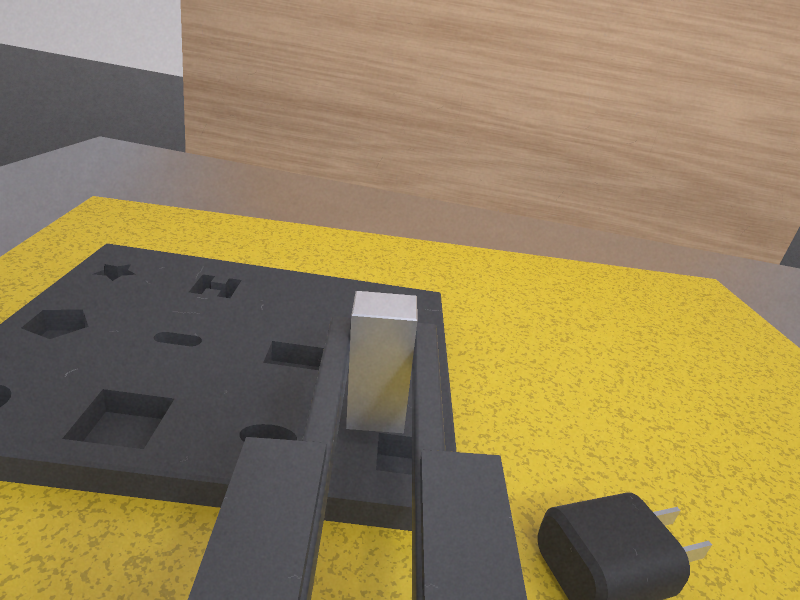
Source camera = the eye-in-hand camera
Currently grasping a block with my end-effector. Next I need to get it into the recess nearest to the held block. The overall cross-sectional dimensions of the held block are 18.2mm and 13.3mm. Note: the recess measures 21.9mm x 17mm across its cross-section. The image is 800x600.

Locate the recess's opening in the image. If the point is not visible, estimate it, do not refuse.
(410, 454)
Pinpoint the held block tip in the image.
(376, 417)
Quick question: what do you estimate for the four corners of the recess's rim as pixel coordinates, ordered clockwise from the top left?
(378, 432), (442, 440), (444, 478), (375, 470)
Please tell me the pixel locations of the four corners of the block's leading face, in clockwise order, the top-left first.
(351, 402), (402, 406), (402, 433), (347, 429)
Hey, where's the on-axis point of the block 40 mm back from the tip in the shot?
(384, 315)
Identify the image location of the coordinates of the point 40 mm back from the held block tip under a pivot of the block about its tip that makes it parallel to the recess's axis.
(394, 312)
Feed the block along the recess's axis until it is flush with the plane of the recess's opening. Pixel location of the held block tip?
(372, 438)
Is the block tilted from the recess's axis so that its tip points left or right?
right
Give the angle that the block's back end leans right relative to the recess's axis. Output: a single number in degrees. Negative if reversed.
-4
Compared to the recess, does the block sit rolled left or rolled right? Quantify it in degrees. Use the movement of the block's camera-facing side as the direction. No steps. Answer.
0 degrees
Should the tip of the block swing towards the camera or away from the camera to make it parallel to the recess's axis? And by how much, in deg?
towards, 3 degrees
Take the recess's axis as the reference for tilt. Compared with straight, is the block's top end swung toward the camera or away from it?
The top end is swung toward the camera.
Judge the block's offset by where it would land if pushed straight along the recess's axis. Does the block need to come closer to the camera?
Yes.
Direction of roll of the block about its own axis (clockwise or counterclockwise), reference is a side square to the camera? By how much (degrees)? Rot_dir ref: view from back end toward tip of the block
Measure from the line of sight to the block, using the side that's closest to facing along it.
0 degrees
